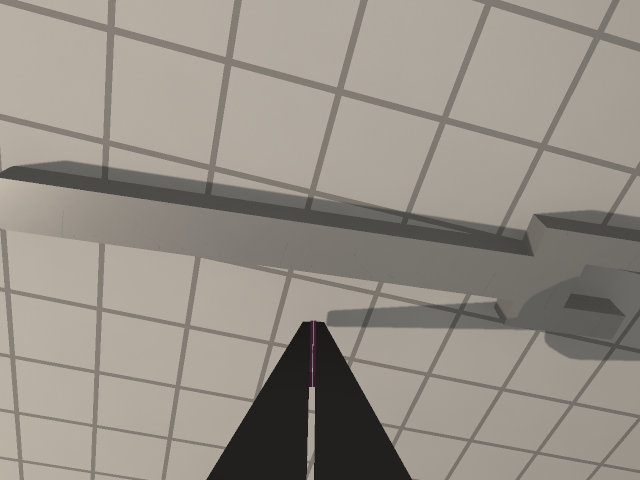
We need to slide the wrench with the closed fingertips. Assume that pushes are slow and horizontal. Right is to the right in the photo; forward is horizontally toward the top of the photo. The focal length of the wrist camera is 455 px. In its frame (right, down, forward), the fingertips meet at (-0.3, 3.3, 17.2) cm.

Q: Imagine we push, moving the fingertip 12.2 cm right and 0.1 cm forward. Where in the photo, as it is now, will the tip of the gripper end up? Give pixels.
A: (637, 326)

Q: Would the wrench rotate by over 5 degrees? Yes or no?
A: No

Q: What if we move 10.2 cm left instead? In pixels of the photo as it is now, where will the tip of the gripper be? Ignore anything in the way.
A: (44, 327)

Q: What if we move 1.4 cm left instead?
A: (275, 327)

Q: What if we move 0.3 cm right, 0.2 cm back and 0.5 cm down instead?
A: (320, 323)

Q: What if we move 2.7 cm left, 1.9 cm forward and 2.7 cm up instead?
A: (223, 334)
